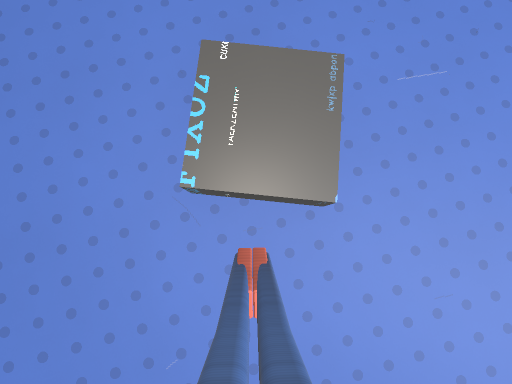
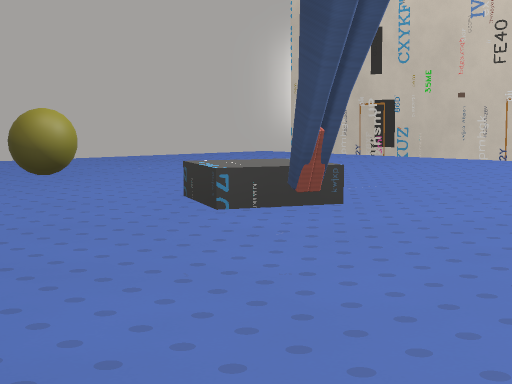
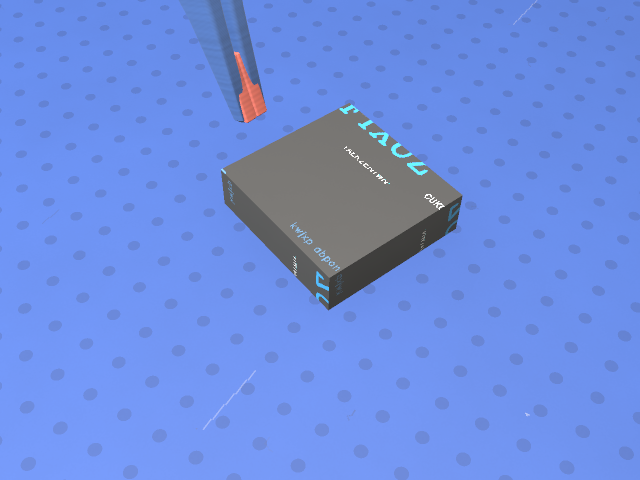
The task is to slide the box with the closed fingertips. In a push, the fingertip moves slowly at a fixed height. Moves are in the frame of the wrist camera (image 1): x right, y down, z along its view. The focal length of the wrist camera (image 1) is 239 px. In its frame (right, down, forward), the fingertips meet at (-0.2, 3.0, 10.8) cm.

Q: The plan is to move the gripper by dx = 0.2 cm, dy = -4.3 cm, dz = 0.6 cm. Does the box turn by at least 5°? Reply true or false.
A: false

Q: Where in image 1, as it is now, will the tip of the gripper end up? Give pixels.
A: (256, 163)

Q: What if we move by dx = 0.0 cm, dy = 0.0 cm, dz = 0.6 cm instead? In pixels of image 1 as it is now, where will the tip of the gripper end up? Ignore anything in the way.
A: (252, 254)
